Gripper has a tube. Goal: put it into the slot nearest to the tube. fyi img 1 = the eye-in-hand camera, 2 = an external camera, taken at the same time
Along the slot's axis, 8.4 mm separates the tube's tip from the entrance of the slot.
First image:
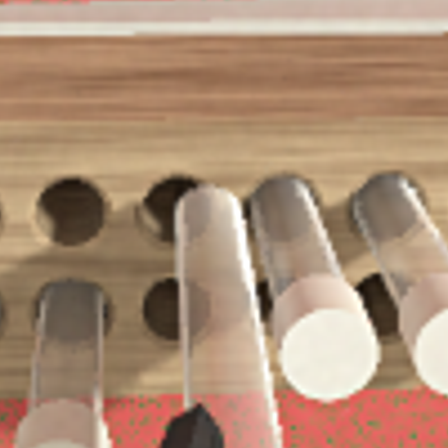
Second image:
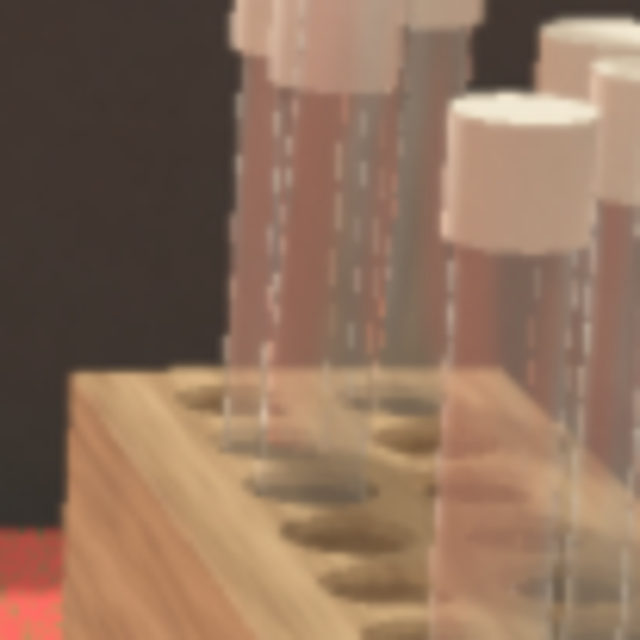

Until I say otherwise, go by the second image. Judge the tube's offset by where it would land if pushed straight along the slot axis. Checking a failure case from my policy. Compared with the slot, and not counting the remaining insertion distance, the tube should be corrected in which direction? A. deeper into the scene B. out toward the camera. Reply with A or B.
B

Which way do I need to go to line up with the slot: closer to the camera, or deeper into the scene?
Closer to the camera.
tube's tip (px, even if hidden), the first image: [208, 214]
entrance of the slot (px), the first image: [177, 213]
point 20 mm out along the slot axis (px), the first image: [182, 259]
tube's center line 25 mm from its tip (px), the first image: [215, 281]
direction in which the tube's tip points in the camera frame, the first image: [-0.05, -0.26, 0.96]
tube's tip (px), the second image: [316, 442]
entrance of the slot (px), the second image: [349, 535]
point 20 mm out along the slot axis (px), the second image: [361, 340]
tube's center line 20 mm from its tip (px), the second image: [335, 247]
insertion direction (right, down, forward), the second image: [-0.02, 0.95, 0.31]
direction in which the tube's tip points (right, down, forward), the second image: [-0.05, 0.94, 0.33]
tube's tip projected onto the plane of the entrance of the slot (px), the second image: [312, 522]
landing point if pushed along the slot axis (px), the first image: [205, 197]

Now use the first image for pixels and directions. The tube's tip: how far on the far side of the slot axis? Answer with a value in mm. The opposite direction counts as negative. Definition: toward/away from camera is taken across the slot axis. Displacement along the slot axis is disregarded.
-2.1

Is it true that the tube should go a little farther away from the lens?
Yes
